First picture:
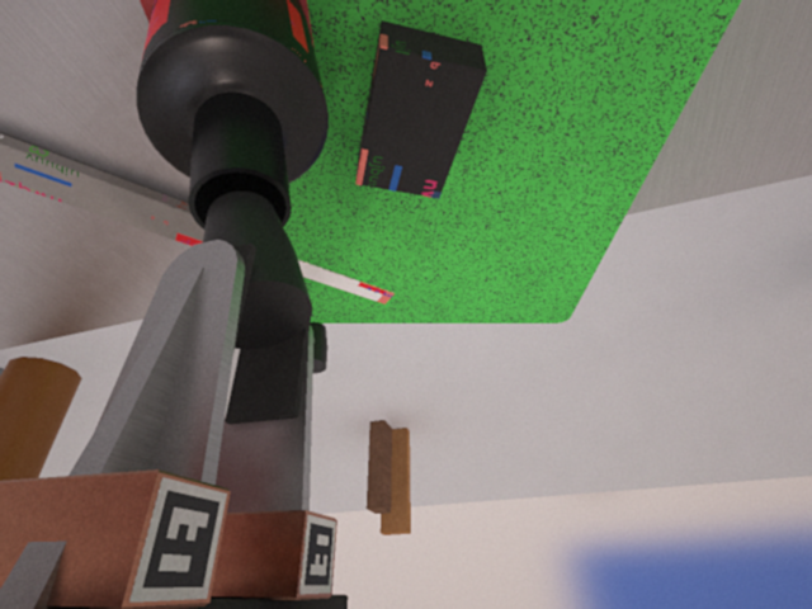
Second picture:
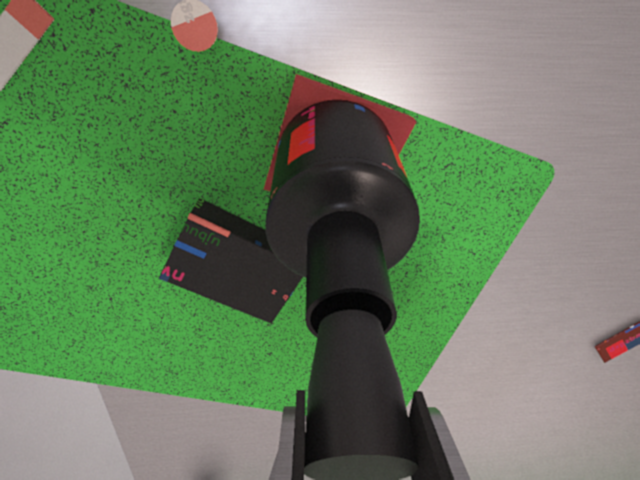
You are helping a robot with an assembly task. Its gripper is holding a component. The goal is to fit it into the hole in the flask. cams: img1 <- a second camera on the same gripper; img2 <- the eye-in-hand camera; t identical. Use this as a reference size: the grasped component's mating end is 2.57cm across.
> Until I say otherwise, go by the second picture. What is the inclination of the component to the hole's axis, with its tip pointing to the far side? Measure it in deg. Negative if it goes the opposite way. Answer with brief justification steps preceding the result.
If it were straight, the component would be seen about 53° from end-on
It's seen about 59° from end-on
Its tail end leans 59 - 53 = 6° to the far side, so its tip points to the near side
So: -6
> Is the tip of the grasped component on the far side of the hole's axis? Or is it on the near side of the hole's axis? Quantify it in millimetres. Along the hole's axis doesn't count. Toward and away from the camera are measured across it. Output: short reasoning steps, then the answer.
The second picture: tip at (349, 327), hole at (351, 319)
The first picture: tip at (242, 217), hole at (241, 208)
Let g be the gap along the axis, d the offset away from the second picture's camera, and s the offset to the right in the second picture
s ≈ -0.6 mm
In the second picture it looks 2.5 mm out along the axis: 0.79 g + 0.61 d = 2.5
In the first picture it looks 2.8 mm out along the axis: 0.66 g - 0.49 d - 0.57 s = 2.8
Solving: g = 3.4 mm, d = -0.4 mm
So: near side, 0.4 mm
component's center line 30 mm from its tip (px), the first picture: (254, 291)
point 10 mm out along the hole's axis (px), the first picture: (242, 231)
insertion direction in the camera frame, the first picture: [-0.22, -0.79, 0.57]
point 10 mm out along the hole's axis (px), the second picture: (353, 346)
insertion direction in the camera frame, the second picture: [-0.01, -0.64, 0.77]
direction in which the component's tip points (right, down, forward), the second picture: [0.00, -0.71, 0.71]
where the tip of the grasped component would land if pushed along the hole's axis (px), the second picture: (349, 318)
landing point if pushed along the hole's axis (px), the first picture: (242, 210)
